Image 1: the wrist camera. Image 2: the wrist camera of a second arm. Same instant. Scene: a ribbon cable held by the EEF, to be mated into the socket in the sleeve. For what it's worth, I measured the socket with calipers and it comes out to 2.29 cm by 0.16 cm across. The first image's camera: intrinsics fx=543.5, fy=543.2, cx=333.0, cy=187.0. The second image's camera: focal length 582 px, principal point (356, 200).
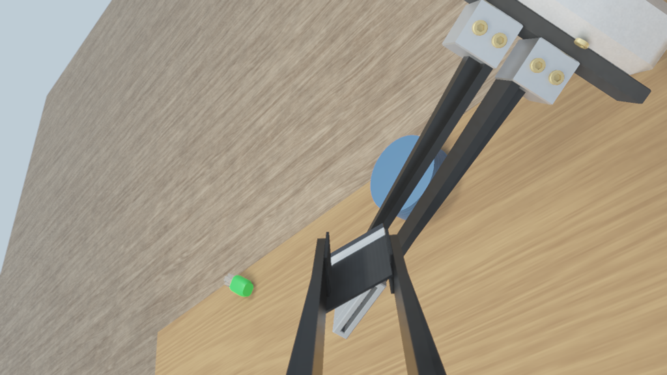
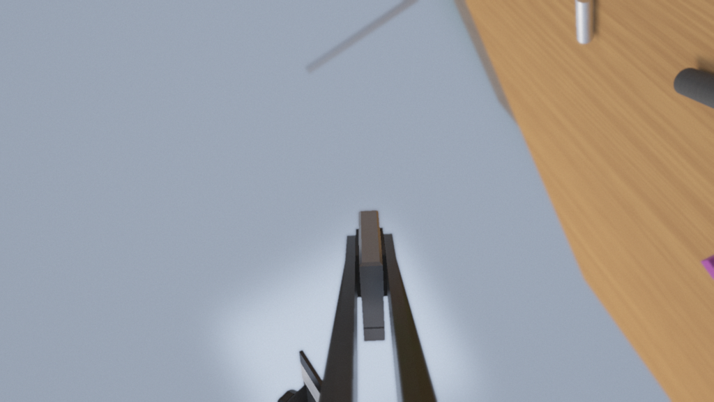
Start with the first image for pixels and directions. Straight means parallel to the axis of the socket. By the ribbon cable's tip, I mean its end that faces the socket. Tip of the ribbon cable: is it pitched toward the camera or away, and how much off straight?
Away, 4.0°

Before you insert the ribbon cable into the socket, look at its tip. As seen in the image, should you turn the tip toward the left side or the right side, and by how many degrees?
The right side, 2.4 degrees

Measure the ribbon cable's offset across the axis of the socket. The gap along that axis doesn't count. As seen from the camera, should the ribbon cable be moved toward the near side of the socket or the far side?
far

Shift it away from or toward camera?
Away

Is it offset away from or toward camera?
Toward

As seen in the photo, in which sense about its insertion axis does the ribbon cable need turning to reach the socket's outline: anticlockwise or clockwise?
anticlockwise

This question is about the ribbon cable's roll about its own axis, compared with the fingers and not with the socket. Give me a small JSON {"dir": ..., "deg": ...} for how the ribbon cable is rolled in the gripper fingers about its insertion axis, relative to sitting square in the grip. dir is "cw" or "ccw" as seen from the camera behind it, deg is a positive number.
{"dir": "ccw", "deg": 29.2}

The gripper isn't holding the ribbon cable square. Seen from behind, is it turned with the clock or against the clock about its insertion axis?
It's turned against the clock.

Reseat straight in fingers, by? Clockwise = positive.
+29.2°

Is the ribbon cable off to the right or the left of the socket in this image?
The left

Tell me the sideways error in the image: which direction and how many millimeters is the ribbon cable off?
Left, 2 mm
